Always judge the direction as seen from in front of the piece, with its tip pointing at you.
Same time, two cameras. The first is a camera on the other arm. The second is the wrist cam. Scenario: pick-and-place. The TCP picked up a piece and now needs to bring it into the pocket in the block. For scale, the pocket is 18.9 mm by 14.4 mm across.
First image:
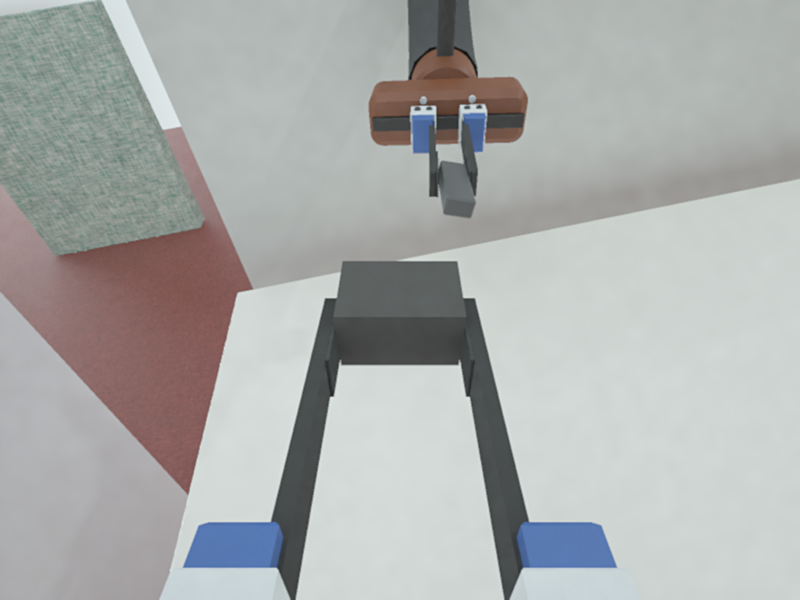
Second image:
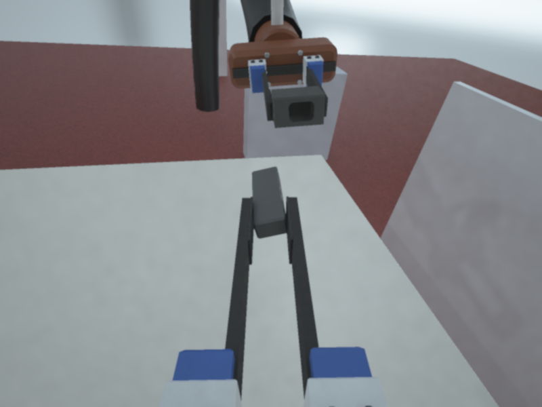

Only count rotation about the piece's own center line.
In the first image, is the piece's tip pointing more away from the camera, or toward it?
Toward
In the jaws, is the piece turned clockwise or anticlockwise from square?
Clockwise
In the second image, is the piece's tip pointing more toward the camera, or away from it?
Away
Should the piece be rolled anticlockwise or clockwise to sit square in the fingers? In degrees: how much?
Anticlockwise, 12°
